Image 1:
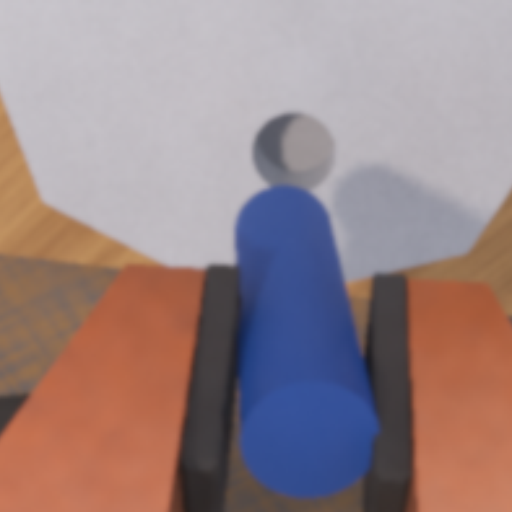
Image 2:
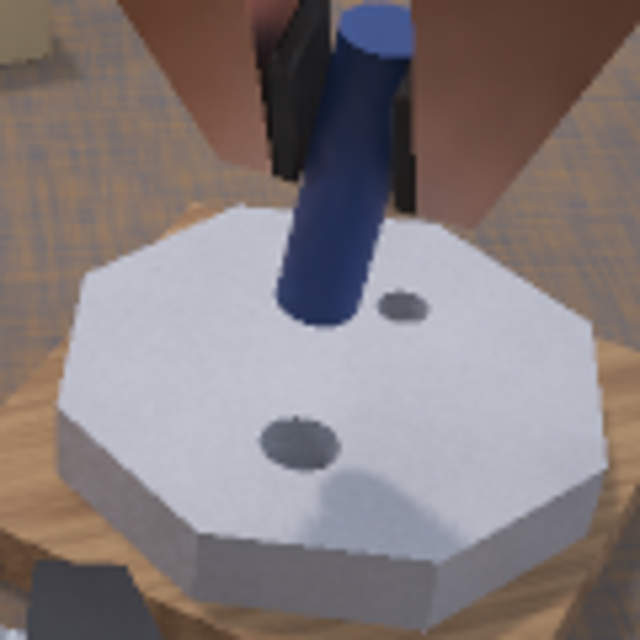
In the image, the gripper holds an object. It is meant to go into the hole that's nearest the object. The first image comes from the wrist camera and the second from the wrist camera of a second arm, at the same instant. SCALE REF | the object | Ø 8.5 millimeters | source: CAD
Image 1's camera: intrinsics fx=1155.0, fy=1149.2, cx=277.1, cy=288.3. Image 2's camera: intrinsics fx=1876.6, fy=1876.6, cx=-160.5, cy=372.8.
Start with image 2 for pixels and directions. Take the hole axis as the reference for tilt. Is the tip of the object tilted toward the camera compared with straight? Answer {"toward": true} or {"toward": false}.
{"toward": false}
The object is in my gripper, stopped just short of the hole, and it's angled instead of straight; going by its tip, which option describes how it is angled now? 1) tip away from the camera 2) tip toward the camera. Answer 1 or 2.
1
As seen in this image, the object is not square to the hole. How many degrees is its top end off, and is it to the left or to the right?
5 degrees, to the right
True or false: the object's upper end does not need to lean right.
true
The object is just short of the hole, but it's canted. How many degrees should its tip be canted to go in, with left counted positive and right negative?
-5°
